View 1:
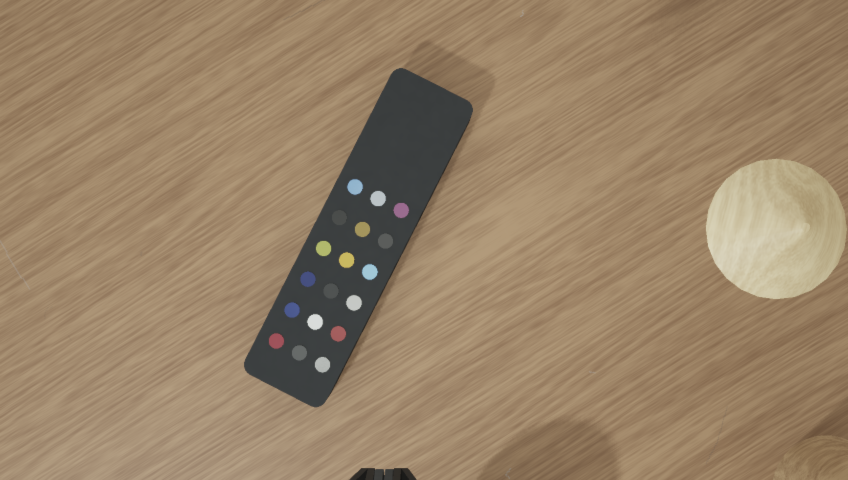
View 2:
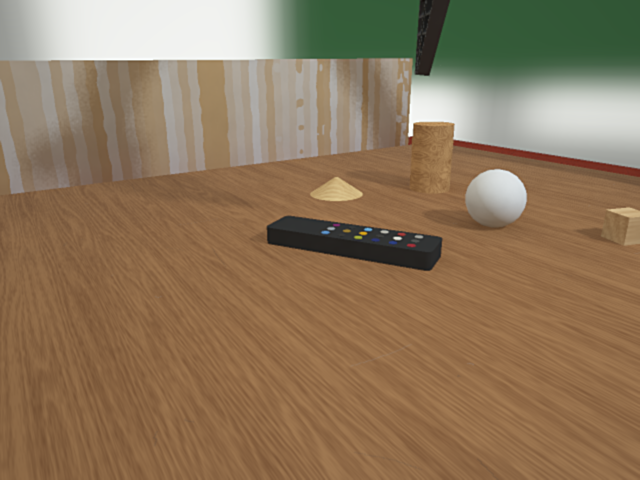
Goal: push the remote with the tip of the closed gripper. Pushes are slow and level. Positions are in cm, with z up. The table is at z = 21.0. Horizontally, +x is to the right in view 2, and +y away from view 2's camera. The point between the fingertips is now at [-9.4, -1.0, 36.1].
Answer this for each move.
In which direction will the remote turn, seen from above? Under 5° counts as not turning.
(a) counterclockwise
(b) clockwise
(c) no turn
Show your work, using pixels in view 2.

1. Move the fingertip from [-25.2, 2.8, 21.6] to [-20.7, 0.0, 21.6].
Center of mass: [350, 240]
Path: [253, 223] to [295, 232]
The line of the push goes through the center of mass.
That leaves almost no lever to turn it.
Answer: c
